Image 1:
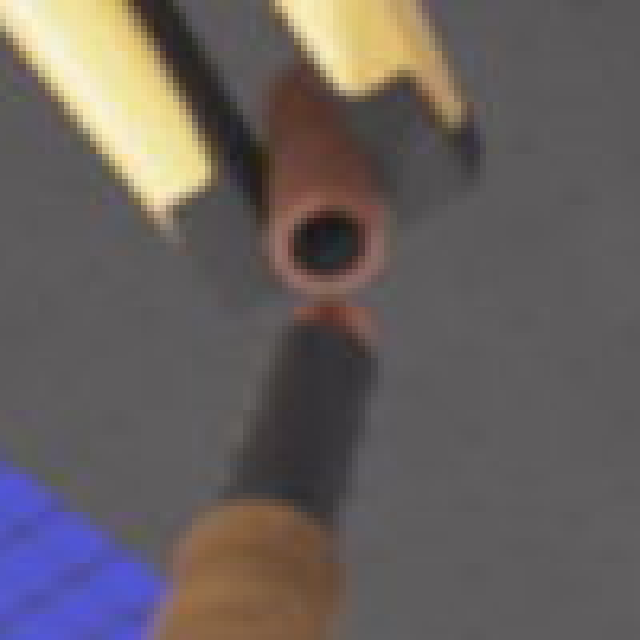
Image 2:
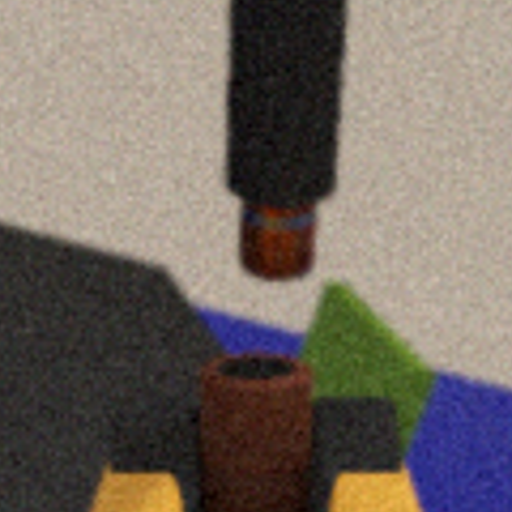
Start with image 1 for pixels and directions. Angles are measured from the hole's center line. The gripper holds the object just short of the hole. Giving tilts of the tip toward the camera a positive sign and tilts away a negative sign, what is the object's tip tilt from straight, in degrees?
-11.3°
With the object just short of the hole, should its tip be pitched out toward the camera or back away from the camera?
Out toward the camera
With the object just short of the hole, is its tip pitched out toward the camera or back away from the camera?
Back away from the camera
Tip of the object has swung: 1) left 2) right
2
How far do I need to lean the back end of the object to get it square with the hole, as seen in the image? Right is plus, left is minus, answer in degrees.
8.0°
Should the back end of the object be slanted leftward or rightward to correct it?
It should be slanted rightward.
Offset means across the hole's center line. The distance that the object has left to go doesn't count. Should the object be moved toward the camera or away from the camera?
toward the camera
